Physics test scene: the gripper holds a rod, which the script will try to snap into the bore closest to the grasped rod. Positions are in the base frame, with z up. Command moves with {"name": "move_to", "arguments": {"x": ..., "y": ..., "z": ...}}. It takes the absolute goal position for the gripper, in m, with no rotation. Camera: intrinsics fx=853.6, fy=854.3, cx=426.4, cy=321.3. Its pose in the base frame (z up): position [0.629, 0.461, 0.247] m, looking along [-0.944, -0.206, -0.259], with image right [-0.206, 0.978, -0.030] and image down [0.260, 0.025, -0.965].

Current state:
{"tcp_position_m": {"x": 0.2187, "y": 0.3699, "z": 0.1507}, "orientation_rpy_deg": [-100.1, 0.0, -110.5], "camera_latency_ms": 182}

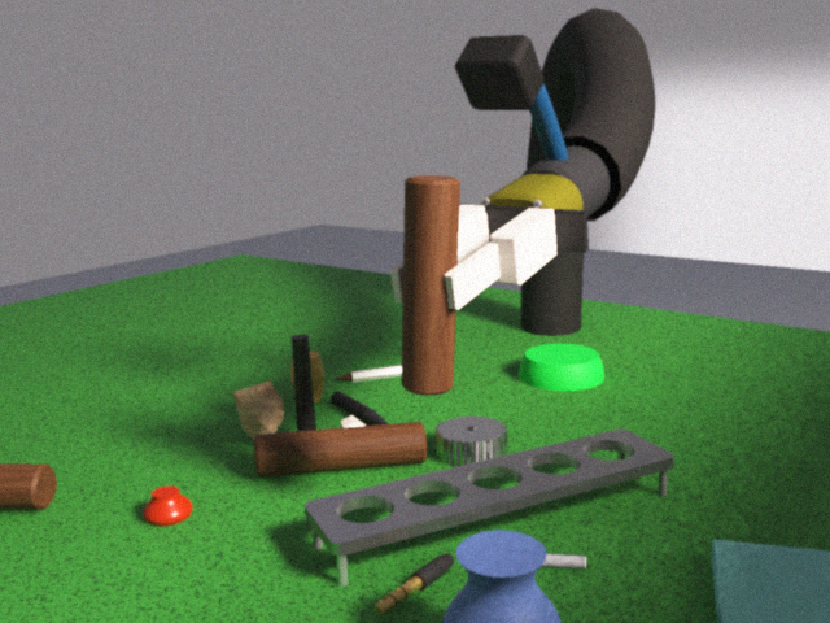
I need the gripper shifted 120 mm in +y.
{"name": "move_to", "arguments": {"x": 0.2187, "y": 0.4899, "z": 0.1507}}
